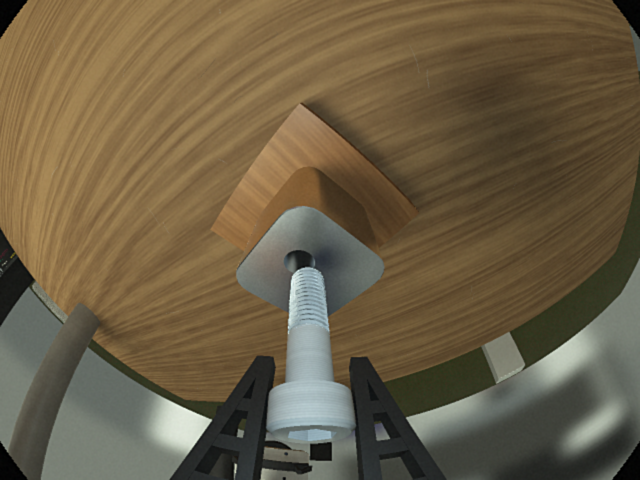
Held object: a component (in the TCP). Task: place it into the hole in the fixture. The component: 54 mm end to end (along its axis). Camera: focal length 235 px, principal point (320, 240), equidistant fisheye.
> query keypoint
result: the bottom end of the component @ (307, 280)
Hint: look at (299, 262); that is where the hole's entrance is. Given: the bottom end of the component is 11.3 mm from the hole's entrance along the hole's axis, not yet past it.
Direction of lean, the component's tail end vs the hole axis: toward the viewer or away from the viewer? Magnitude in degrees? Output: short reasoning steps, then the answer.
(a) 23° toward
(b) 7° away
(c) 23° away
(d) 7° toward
Leading end at (307, 280)
50 mm back along its center line: (311, 417)
If it were straight, that would be at (300, 424)
The difference has a component of 5.1 px toward the viewer
At about 0.82 px/mm, that's 5.1 / 0.82 = 6.2 mm
Its tail end leans asin(6.2 / 50) = 7° that way, so its leading end points away from the viewer
Final answer: d

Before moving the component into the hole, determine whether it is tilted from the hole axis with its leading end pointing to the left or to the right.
Left
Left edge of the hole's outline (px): (283, 261)
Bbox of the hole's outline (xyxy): [283, 250, 315, 274]
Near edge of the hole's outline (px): (300, 250)
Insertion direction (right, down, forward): [0.00, -0.57, 0.82]
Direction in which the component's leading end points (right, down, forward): [-0.05, -0.46, 0.88]
